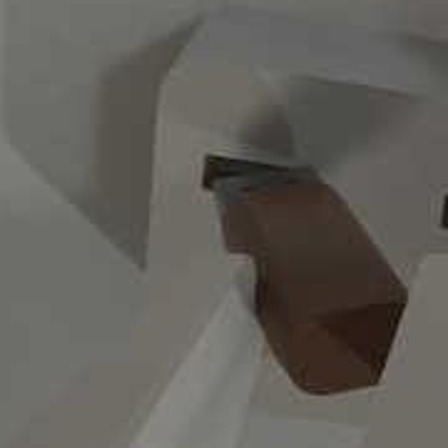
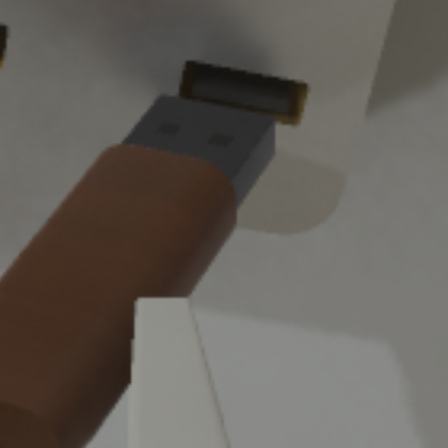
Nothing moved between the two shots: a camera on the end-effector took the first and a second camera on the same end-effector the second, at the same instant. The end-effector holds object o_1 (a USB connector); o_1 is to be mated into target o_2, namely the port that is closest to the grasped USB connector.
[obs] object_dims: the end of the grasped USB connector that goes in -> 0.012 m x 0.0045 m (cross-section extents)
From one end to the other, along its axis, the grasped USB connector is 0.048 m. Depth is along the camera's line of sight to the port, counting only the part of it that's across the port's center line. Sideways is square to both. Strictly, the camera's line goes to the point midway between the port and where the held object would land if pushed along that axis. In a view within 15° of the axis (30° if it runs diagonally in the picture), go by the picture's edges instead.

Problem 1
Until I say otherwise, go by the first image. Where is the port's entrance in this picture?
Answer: [253, 179]

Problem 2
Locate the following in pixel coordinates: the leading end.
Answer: [264, 189]

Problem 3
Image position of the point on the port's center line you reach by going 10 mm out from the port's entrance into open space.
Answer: [237, 216]

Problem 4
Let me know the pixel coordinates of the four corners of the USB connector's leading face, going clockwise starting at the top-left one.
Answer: [211, 179], [312, 164], [315, 199], [216, 214]

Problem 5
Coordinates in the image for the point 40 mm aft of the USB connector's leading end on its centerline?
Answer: [337, 315]

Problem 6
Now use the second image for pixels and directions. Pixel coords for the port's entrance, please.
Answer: [242, 93]

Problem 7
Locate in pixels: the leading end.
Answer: [217, 123]

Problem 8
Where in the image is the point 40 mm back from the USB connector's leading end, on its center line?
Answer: [32, 373]

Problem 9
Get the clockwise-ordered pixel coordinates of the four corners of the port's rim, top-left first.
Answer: [185, 59], [310, 83], [299, 127], [175, 103]

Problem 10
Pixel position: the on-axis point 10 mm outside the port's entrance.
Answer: [241, 141]

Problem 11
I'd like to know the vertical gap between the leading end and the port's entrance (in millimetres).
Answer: 4.7 mm

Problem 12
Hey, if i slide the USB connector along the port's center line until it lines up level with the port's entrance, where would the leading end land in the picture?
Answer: [219, 101]

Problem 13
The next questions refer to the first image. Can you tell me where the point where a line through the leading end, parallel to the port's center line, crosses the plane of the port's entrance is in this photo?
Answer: [271, 172]

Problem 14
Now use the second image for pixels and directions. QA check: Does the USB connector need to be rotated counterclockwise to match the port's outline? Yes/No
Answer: No

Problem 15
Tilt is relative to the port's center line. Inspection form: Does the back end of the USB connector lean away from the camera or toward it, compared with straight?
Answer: The back end leans 7° away from the camera.

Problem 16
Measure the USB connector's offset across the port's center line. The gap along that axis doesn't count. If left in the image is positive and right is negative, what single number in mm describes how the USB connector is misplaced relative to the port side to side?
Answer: +2.3 mm

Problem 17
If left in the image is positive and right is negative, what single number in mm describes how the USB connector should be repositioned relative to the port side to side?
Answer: -2.3 mm

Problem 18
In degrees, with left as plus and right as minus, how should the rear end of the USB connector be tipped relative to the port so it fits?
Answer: -21°

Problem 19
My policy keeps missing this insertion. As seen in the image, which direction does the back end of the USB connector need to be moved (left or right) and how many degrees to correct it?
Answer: Right, 21 degrees
